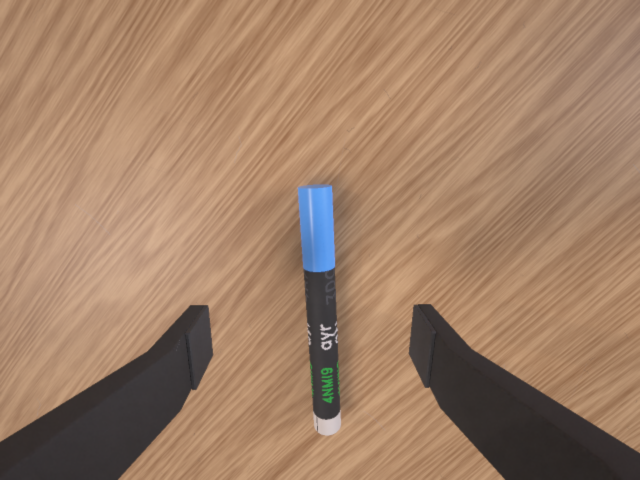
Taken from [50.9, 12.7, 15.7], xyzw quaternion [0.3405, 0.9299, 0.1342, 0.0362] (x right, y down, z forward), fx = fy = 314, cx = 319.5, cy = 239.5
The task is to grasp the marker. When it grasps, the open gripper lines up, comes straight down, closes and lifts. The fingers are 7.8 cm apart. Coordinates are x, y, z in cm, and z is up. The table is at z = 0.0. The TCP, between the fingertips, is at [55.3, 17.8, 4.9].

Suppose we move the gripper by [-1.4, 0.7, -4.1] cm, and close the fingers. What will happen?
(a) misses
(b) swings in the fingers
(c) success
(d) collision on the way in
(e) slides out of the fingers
c

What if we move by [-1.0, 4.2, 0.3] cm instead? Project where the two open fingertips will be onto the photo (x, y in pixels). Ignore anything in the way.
[300, 388] and [490, 386]

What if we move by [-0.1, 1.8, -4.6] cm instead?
[263, 304] and [406, 304]
